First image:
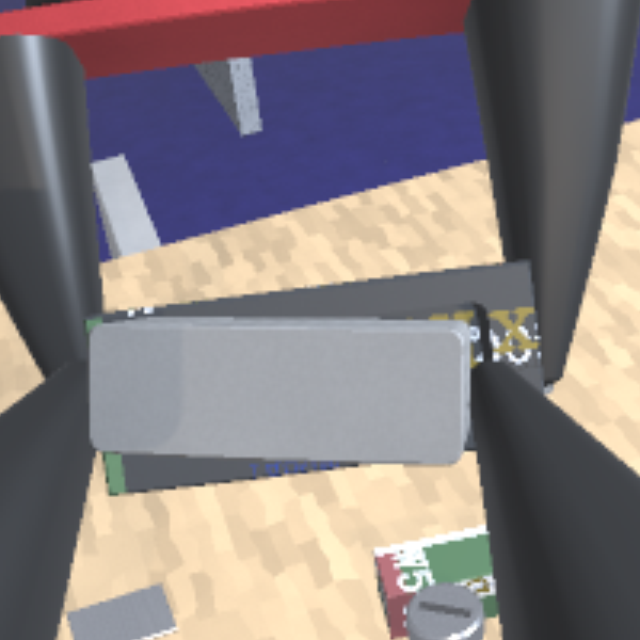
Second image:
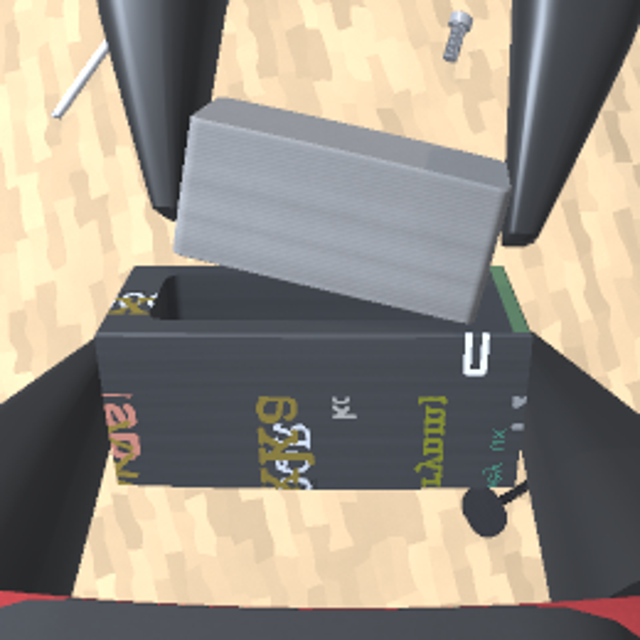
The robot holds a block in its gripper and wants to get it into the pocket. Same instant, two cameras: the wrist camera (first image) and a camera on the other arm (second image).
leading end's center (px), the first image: (302, 376)
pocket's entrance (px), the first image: (330, 380)
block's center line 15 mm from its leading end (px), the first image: (280, 388)
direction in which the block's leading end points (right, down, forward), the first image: [0.18, -0.02, 0.98]
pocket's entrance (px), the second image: (303, 296)
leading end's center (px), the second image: (328, 269)
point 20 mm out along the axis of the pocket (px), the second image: (301, 179)
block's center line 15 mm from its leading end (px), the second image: (346, 182)
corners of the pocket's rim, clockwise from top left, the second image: (167, 274), (447, 274), (458, 319), (146, 319)
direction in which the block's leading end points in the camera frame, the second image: [-0.20, 0.89, 0.40]
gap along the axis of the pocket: 5 mm
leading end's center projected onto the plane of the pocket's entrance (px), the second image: (328, 300)
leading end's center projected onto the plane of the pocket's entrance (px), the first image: (301, 373)
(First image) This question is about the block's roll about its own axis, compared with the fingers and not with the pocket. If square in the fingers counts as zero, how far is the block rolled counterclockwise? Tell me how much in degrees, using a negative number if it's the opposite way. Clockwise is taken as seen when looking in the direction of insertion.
0
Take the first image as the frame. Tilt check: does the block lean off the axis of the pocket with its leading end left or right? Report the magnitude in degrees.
11 deg right
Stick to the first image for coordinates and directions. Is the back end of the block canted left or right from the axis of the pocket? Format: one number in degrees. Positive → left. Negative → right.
+11
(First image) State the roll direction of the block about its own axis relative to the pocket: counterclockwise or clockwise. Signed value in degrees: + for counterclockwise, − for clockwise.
-7
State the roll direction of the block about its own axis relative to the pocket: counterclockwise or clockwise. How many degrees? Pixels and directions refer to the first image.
7 deg clockwise
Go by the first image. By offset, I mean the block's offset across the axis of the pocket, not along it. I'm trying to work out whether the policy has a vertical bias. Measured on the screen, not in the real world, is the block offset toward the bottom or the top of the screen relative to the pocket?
Top
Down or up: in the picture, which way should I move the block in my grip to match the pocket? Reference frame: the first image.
down
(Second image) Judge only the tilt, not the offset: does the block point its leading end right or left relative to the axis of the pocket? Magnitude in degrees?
11 deg left
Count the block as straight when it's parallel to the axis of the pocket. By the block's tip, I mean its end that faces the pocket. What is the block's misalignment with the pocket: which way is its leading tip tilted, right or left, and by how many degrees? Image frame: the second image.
Left, 11 degrees
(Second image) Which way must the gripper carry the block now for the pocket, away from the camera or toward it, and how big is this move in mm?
Away from the camera, 2 mm.
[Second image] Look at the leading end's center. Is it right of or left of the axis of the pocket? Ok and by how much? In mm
4 mm right
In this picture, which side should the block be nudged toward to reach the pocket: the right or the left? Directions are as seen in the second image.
It should be nudged toward the left.
